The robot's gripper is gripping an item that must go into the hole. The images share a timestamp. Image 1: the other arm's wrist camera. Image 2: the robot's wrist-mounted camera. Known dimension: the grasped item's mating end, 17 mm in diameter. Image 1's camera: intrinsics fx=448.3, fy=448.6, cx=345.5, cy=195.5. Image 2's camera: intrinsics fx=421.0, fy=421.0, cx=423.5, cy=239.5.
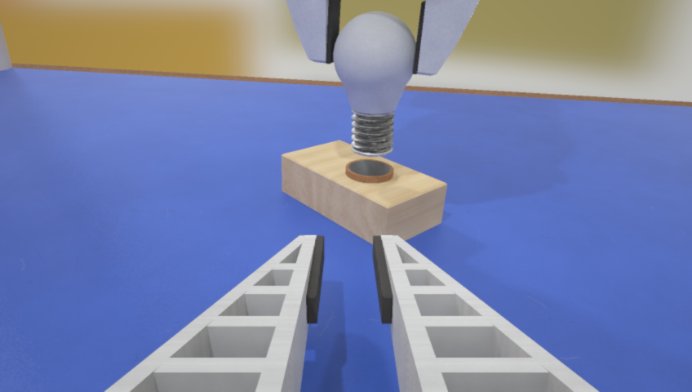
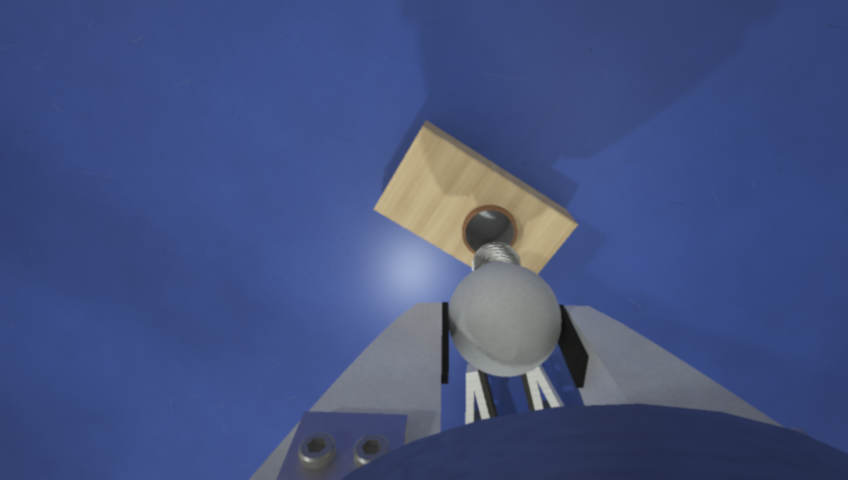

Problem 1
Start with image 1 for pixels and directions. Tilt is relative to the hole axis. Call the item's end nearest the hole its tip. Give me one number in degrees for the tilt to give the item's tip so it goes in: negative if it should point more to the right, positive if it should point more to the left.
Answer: +2°
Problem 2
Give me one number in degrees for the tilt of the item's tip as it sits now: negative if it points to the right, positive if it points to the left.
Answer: -2°
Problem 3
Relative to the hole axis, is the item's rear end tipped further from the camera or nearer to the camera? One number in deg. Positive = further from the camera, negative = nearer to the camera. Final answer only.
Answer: 0
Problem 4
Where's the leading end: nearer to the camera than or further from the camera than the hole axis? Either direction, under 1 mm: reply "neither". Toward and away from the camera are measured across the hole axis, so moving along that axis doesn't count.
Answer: nearer
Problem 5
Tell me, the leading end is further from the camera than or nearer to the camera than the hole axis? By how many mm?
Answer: 7.3 mm nearer
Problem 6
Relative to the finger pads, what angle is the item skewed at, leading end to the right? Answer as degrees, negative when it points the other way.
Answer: 3
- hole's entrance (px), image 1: [369, 167]
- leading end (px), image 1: [371, 150]
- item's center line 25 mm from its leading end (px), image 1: [374, 87]
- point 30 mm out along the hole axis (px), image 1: [374, 97]
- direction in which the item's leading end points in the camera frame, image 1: [-0.01, 0.90, 0.43]
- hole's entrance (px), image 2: [489, 233]
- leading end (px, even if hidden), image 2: [495, 262]
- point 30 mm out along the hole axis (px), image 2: [497, 268]
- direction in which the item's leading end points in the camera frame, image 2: [0.10, -0.38, 0.92]
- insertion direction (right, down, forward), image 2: [0.07, -0.37, 0.92]
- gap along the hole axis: 10.6 mm
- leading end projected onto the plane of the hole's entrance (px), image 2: [493, 250]
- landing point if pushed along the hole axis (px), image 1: [370, 174]
